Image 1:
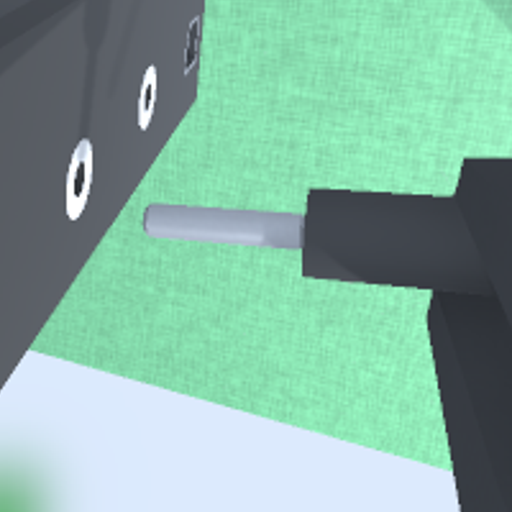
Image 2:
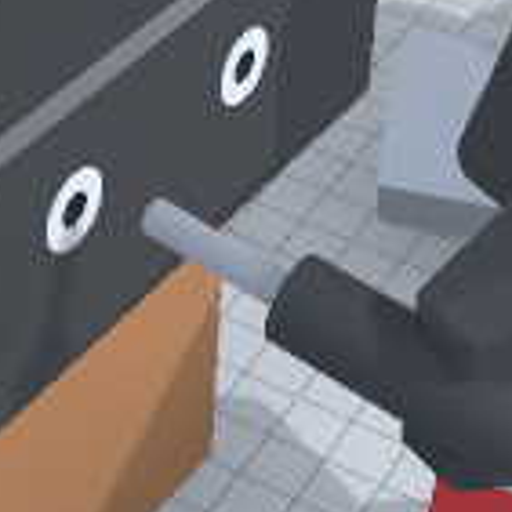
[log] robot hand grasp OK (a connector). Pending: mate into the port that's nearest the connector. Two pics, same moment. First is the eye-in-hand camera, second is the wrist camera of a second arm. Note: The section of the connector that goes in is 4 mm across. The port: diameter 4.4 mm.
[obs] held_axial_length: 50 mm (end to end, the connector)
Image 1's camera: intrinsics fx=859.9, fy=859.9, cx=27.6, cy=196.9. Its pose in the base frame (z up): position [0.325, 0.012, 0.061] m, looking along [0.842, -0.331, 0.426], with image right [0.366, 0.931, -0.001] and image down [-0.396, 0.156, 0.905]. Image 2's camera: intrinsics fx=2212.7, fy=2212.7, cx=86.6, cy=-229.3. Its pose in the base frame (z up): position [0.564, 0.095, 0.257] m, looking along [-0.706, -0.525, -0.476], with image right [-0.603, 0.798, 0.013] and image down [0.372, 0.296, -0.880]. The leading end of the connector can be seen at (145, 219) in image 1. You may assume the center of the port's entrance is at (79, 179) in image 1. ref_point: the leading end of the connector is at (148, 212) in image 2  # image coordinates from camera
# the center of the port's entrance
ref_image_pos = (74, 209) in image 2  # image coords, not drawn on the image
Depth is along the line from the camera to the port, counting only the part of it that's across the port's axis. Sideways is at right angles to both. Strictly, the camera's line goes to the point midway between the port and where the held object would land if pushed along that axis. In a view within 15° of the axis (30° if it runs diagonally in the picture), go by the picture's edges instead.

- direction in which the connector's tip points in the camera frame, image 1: [-0.93, -0.07, 0.36]
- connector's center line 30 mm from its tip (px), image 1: (426, 242)
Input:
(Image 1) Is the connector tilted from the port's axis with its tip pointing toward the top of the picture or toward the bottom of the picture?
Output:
down
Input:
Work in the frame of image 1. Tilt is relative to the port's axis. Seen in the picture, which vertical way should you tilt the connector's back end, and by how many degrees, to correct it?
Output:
Down, 5°
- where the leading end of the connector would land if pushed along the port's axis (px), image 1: (75, 207)
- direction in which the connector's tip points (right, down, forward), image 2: [-0.79, -0.38, 0.48]
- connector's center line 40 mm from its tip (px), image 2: (482, 410)
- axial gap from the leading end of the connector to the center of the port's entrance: 8.7 mm
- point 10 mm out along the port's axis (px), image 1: (161, 192)
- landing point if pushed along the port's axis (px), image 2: (82, 180)
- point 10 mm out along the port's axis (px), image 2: (150, 247)
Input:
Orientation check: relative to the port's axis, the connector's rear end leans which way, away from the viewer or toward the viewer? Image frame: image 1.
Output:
toward
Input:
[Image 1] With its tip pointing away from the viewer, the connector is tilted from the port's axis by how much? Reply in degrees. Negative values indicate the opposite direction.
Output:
2
